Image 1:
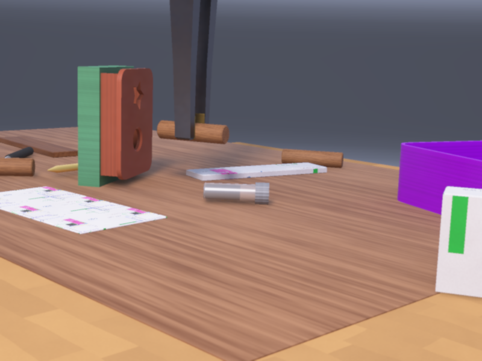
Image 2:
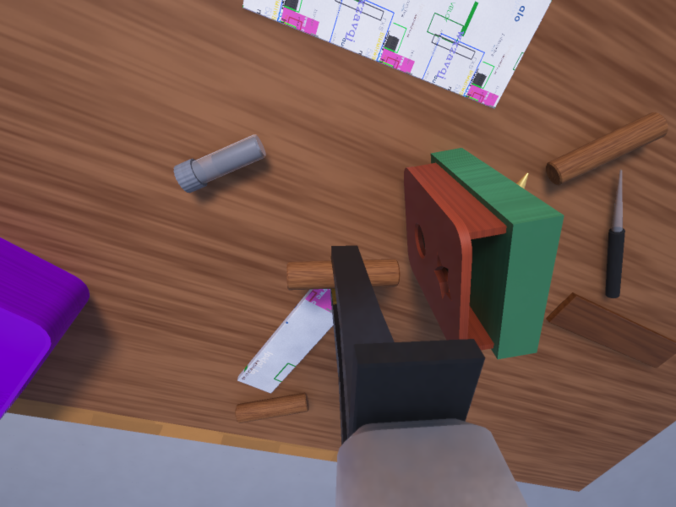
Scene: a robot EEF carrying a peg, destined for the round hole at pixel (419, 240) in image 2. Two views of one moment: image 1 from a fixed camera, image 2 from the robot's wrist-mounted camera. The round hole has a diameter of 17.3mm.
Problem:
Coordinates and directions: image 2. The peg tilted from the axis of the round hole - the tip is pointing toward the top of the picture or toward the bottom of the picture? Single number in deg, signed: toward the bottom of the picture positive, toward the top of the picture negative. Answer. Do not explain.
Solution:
8
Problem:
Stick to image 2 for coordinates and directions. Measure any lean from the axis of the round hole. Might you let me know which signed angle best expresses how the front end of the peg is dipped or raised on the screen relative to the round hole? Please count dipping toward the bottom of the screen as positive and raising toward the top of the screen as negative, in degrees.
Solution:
+8°
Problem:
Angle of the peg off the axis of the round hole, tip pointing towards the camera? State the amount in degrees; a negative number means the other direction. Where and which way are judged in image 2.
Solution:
-6
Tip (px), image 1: [161, 129]
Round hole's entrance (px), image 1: [137, 139]
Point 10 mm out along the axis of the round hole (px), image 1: [149, 140]
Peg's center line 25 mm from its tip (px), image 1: [188, 131]
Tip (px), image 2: [396, 272]
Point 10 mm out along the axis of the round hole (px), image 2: [401, 244]
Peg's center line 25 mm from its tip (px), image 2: [350, 274]
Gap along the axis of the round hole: 0.0153 m
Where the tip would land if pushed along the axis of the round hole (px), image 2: [424, 267]
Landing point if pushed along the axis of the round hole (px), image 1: [143, 128]
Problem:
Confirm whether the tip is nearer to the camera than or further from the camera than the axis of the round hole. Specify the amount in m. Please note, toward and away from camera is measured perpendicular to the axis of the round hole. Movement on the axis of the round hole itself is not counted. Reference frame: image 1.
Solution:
Further, 0.0114 m
